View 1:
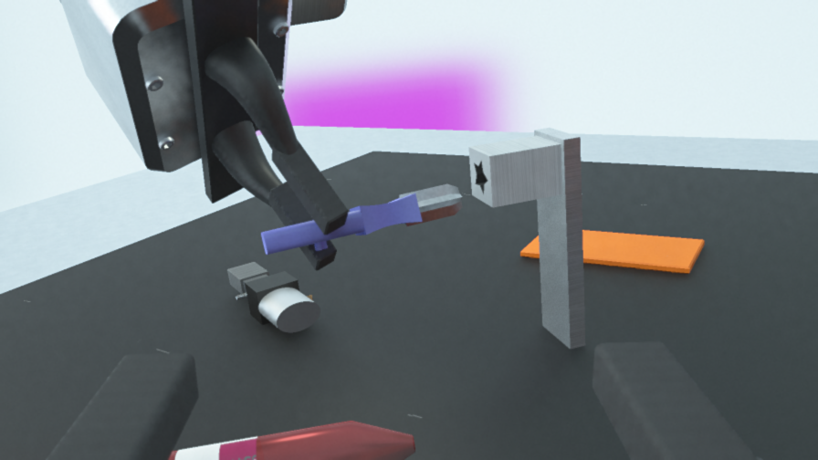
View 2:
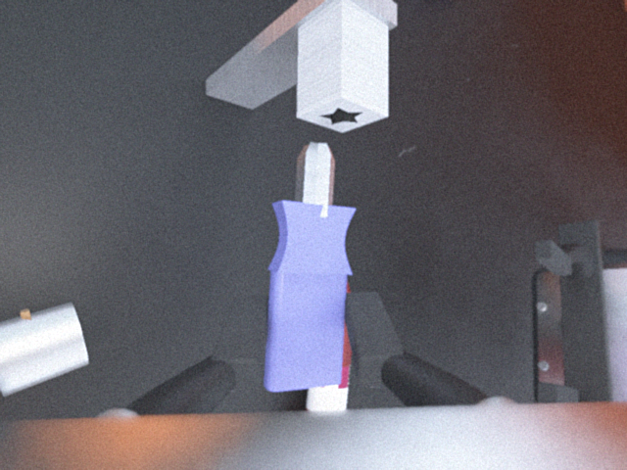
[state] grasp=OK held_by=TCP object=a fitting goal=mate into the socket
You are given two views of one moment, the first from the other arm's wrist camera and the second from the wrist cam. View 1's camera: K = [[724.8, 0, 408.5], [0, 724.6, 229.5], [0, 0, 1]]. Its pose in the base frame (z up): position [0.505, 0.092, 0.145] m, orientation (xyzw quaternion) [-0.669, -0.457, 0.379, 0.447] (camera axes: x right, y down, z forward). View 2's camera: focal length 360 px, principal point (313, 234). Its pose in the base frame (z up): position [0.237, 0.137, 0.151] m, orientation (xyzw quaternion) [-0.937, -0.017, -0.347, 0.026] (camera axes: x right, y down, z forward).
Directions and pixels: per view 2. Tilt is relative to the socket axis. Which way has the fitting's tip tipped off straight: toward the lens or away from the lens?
Toward the lens, by 2°.
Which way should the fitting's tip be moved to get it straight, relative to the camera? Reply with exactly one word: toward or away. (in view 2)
away
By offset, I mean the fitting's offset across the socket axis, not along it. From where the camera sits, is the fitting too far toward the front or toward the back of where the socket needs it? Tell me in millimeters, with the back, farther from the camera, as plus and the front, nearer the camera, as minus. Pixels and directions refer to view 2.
+2.8 mm
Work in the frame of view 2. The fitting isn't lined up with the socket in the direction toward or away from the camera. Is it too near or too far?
Too far
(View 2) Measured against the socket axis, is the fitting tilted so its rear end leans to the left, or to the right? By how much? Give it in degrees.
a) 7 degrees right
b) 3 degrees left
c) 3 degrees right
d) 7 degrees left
b
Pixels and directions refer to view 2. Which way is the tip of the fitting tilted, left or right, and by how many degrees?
Right, 3 degrees
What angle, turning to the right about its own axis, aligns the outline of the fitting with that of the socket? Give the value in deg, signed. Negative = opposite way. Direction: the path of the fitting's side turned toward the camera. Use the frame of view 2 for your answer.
18
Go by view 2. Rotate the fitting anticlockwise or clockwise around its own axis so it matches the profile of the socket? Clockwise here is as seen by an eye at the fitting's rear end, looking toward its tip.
Clockwise
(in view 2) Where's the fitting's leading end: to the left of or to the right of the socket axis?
Left
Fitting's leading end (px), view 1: (459, 197)
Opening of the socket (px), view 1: (480, 176)
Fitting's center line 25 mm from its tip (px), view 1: (383, 215)
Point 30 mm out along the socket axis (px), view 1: (388, 192)
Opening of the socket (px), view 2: (342, 116)
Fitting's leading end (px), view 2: (317, 145)
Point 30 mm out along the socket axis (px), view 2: (340, 233)
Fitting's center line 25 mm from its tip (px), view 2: (311, 240)
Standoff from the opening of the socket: 6.6 mm
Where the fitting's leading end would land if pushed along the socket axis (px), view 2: (317, 121)
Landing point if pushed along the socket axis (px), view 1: (478, 194)
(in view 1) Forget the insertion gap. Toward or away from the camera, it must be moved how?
Toward the camera
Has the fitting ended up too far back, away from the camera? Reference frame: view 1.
Yes
